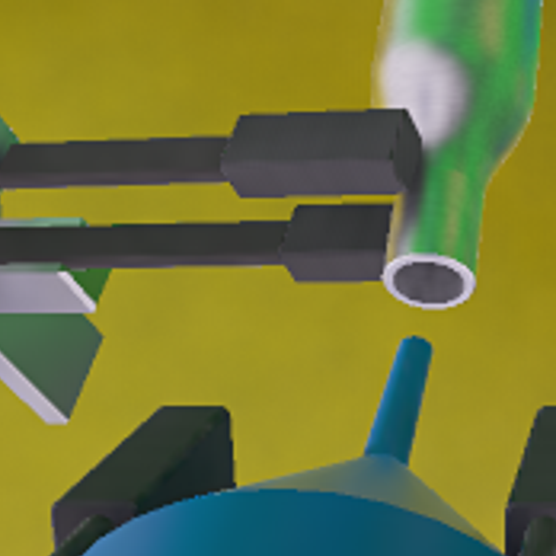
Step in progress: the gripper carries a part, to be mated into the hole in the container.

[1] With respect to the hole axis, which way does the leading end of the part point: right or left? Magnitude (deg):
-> 5° right

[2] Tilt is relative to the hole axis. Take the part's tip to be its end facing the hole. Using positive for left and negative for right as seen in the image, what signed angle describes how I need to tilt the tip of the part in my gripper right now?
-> 5°

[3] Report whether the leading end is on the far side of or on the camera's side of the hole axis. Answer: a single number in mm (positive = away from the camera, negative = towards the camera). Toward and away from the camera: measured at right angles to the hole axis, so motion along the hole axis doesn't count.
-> -25.6

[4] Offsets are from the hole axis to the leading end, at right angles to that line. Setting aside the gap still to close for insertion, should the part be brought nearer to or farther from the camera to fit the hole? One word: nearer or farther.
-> farther

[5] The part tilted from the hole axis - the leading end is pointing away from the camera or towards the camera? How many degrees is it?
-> 19° away
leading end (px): (415, 349)
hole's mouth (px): (428, 283)
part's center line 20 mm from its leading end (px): (391, 439)
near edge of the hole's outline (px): (431, 262)
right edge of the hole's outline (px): (465, 287)
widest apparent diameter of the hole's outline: 73 px
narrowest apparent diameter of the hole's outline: 42 px
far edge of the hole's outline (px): (426, 303)
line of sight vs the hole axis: 54°
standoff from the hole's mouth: 30.5 mm
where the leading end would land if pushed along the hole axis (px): (436, 190)
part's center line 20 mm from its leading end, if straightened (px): (400, 471)
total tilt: 20°
